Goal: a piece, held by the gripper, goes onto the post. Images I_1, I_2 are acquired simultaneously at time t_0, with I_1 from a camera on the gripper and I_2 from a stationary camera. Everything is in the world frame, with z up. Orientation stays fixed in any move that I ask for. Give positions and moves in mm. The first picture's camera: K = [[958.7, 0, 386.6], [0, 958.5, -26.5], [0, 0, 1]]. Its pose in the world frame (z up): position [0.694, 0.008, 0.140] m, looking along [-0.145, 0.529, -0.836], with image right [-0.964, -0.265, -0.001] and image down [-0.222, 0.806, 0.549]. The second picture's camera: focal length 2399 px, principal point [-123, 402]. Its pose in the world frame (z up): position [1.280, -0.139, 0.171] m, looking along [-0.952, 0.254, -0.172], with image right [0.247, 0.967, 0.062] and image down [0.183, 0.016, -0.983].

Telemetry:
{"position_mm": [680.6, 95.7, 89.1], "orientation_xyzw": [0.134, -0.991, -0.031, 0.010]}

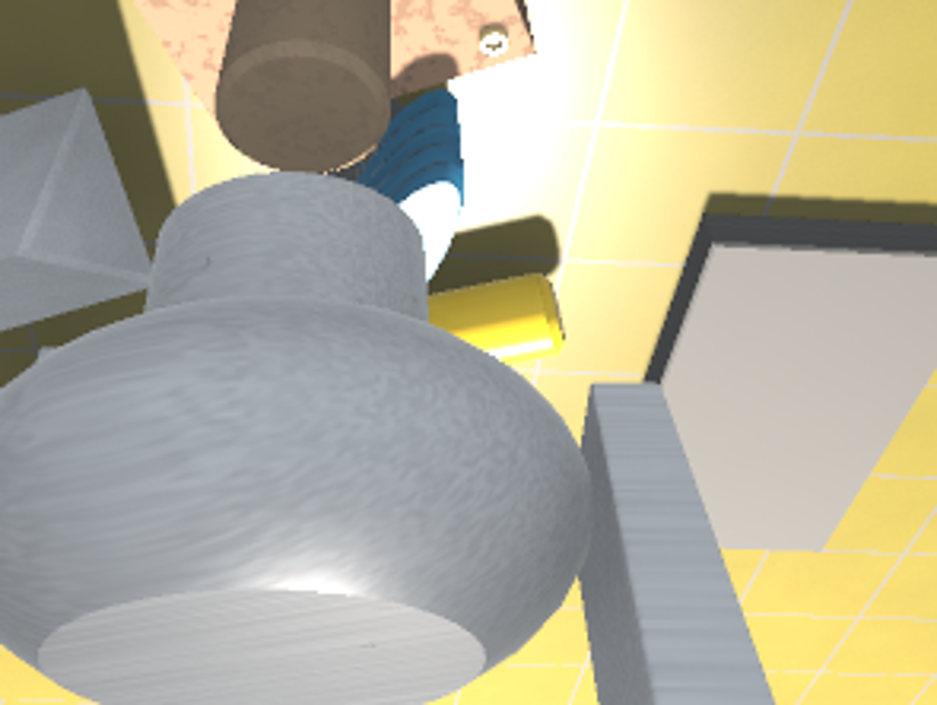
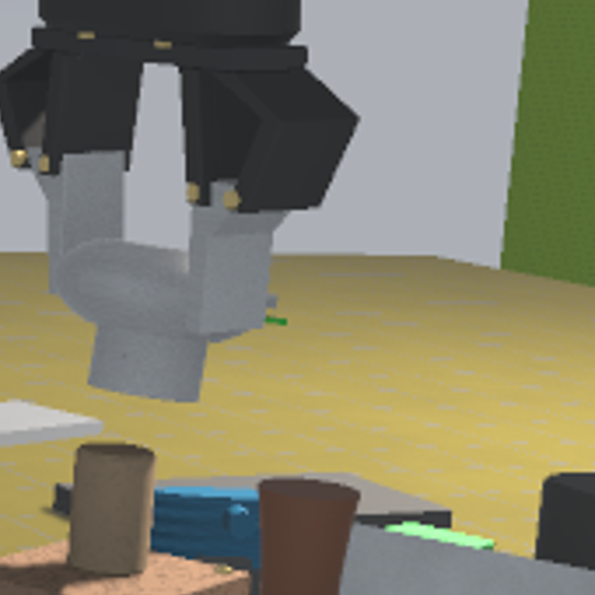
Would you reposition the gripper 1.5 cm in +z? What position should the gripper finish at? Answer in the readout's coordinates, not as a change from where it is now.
[680.6, 95.7, 104.1]

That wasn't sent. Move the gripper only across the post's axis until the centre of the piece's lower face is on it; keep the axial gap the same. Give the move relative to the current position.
[1.6, -6.8, 0.0]

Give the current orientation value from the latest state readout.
[0.134, -0.991, -0.031, 0.010]
